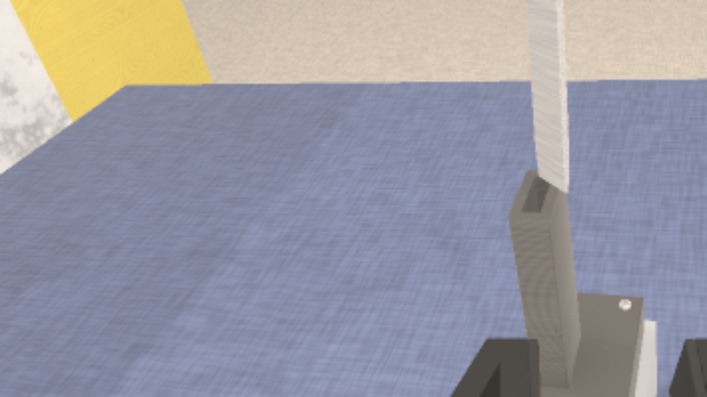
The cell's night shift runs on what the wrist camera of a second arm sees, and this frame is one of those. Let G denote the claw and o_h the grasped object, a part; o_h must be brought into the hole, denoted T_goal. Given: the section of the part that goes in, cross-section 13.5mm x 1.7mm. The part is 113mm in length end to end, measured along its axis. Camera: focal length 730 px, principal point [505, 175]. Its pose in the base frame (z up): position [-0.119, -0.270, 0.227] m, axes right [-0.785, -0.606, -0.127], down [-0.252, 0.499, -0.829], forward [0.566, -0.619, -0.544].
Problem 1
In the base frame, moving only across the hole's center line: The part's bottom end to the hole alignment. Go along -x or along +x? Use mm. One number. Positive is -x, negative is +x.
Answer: -12.4

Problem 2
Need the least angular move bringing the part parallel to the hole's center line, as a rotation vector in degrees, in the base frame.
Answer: [-10, -4, 0]

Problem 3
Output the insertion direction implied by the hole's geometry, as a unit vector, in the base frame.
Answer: [0.00, 0.00, -1.00]

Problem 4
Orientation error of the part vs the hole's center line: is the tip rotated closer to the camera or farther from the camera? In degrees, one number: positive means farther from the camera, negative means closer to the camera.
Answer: -10.4

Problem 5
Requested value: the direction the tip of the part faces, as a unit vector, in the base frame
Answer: [-0.07, 0.18, -0.98]

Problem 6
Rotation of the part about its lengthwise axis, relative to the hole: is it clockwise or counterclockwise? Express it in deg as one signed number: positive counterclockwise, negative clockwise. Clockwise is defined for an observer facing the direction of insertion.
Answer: 42.8

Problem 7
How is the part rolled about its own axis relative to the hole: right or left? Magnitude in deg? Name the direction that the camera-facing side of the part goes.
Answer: 42.8° right

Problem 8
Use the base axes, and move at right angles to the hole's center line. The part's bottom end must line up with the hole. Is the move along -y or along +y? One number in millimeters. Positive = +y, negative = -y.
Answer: -8.4

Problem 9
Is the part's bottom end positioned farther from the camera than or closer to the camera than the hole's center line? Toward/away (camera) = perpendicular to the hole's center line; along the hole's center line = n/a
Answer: closer

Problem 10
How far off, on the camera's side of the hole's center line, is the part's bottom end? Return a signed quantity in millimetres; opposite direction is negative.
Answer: 14.3

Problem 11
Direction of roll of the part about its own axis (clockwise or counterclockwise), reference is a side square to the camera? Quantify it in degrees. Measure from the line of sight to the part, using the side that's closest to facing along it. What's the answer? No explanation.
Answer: 29.4° counterclockwise
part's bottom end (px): [553, 183]
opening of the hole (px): [537, 193]
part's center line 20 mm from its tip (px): [549, 105]
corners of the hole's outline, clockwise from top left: [534, 176], [552, 176], [539, 213], [520, 212]
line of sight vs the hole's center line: 55.3°
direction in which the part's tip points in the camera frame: [0.07, 0.92, 0.39]
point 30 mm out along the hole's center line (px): [524, 95]
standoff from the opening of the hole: 12.3 mm
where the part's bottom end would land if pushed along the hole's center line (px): [557, 223]
